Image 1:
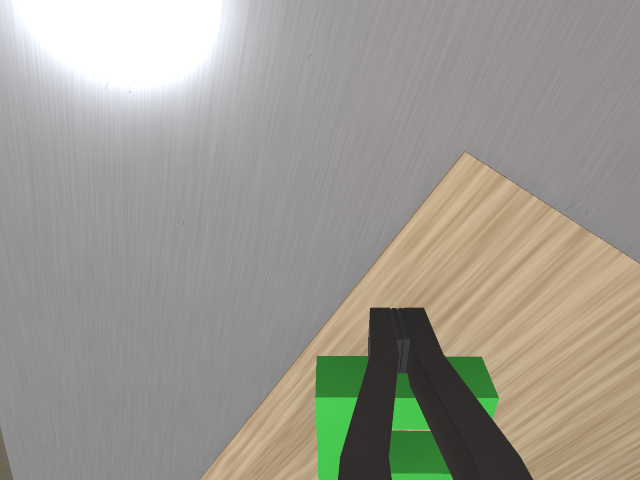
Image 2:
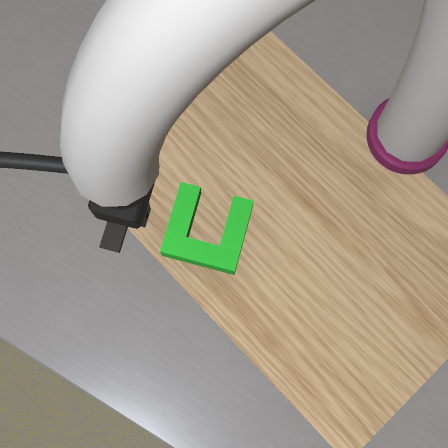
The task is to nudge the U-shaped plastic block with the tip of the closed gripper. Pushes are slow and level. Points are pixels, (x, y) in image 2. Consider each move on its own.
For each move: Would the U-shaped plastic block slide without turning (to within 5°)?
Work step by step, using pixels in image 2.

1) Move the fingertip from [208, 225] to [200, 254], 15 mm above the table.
Center of mass: [206, 233]
The line of the push goes through the center of mass.
That leaves almost no lever to turn it.
Answer: Yes

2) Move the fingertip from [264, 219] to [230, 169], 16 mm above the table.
Center of mass: [206, 233]
Looking along the push, its line passes 60 mm right of the center of mass.
Pushing on the right turns it counterclockwise.
Answer: No
